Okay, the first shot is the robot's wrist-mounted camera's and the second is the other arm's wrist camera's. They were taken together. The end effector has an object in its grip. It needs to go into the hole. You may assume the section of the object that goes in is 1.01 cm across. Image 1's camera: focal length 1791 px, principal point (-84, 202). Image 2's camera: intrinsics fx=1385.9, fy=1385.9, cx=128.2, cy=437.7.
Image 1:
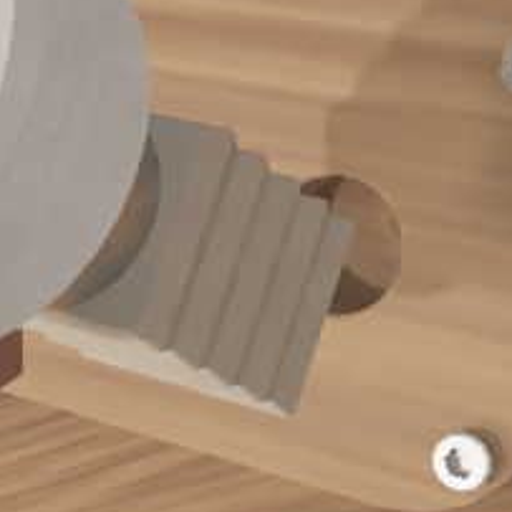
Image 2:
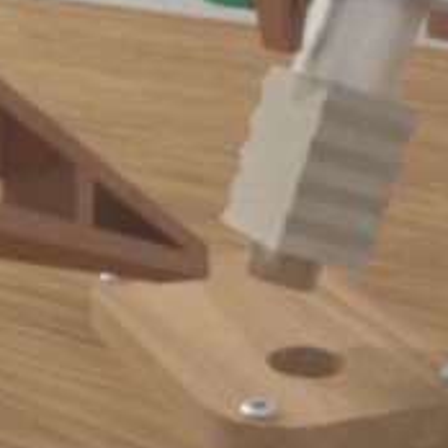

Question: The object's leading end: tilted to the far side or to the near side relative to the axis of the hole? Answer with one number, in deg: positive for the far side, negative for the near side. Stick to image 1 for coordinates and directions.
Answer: 4
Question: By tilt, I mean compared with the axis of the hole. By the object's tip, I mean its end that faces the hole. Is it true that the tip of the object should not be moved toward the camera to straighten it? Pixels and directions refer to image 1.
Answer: No
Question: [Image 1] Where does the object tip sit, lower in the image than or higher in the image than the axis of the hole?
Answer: Lower
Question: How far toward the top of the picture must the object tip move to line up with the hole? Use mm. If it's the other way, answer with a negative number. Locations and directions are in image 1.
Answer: 3.7
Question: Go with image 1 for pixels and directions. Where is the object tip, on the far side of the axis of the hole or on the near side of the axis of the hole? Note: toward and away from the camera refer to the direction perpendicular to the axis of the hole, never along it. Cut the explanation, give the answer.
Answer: Far side
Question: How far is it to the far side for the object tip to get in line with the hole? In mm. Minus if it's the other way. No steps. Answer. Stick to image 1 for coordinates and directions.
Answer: -2.6
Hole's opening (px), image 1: (333, 245)
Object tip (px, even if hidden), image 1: (243, 308)
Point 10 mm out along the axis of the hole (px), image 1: (279, 252)
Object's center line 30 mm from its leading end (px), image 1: (36, 187)
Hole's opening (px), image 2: (307, 361)
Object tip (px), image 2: (279, 281)
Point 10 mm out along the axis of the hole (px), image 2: (311, 294)
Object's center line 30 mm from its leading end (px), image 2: (350, 64)
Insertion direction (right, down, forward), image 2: [0.00, 0.89, 0.45]
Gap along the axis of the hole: 12.2 mm
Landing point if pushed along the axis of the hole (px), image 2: (275, 362)
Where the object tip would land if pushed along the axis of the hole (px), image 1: (311, 295)
